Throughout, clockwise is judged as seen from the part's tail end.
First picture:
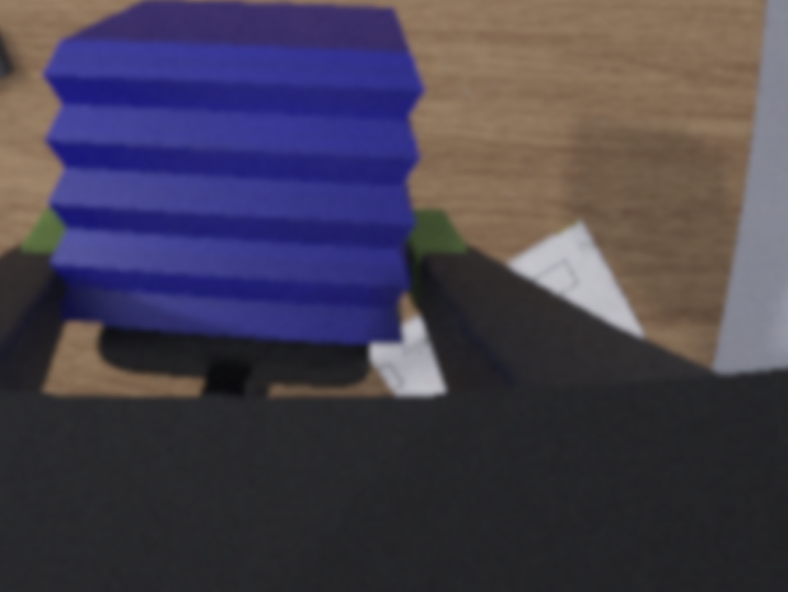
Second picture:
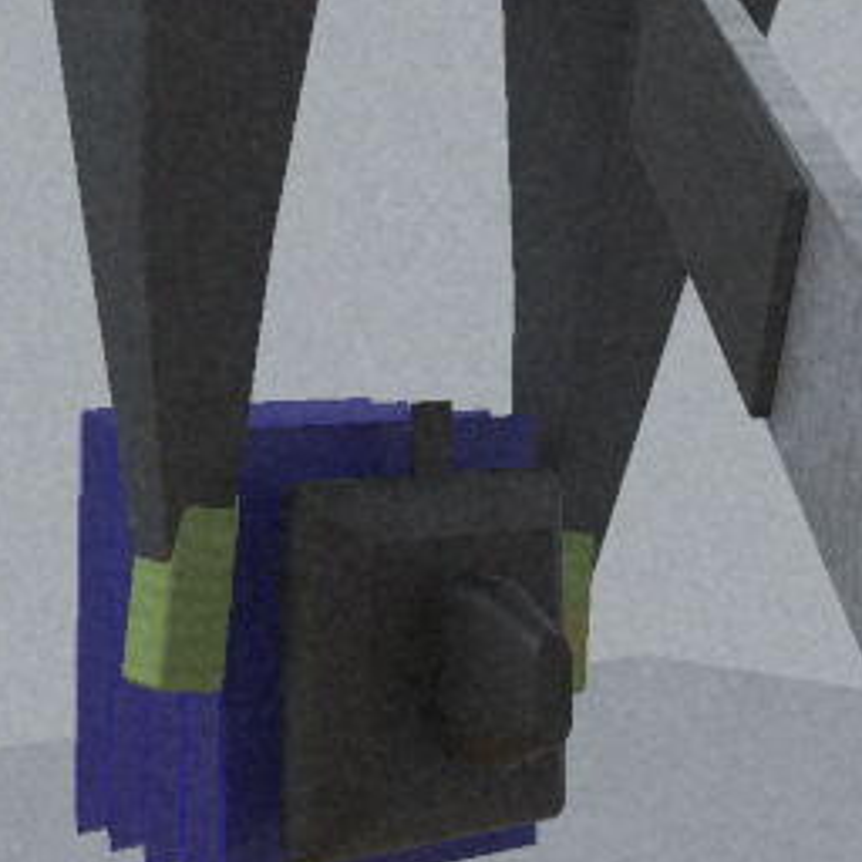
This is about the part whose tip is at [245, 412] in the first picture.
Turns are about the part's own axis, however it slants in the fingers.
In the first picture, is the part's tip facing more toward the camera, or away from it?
Away
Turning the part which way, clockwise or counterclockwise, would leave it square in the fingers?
Counterclockwise
